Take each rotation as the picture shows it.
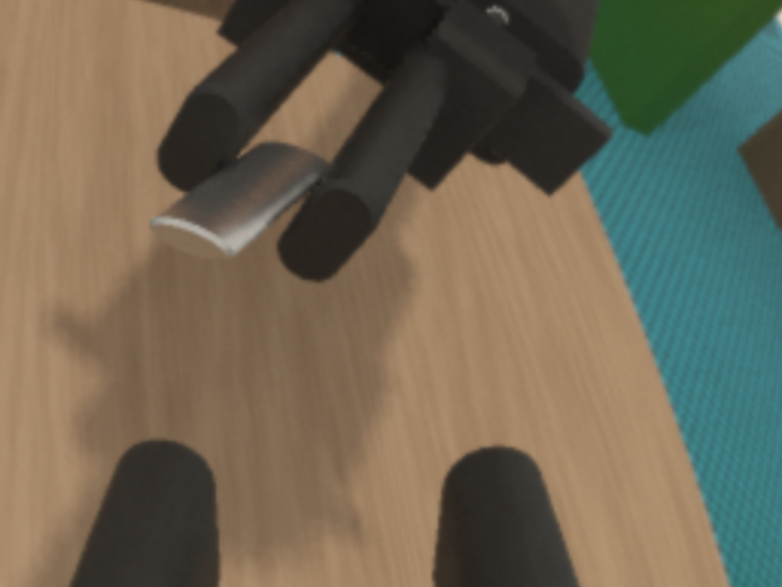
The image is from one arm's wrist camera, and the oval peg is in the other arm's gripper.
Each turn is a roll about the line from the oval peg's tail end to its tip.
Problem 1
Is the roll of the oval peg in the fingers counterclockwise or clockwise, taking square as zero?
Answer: Counterclockwise
